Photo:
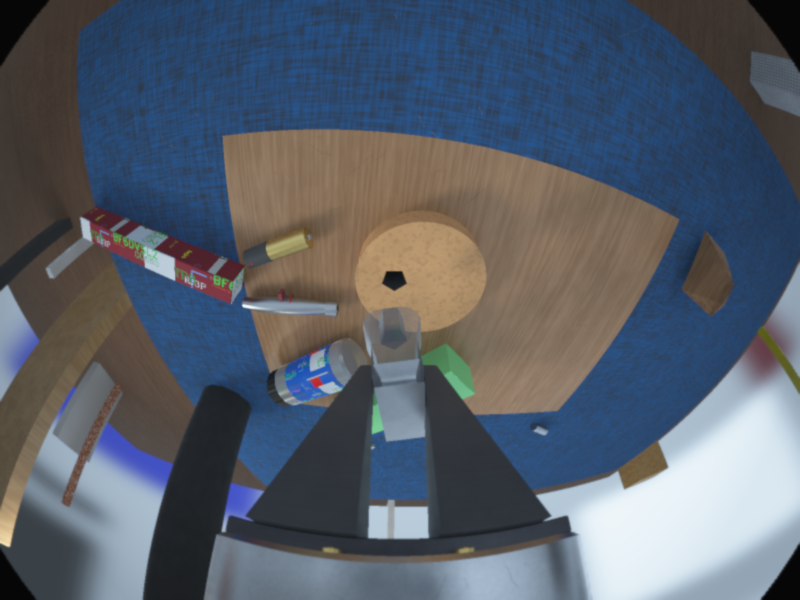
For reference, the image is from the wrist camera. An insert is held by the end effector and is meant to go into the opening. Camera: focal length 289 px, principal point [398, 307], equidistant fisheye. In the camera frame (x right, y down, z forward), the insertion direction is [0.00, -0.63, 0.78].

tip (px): [390, 315]
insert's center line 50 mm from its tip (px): [398, 381]
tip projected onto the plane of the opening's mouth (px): [391, 289]
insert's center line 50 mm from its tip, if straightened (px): [388, 388]
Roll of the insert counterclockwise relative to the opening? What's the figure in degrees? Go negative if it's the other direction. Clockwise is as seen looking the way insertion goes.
4
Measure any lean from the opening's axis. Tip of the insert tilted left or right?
Left
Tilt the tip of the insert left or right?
Right
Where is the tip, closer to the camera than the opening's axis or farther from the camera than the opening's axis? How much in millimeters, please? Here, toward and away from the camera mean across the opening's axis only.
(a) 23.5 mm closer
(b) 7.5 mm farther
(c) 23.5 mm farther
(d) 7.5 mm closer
b
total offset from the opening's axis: 7.6 mm
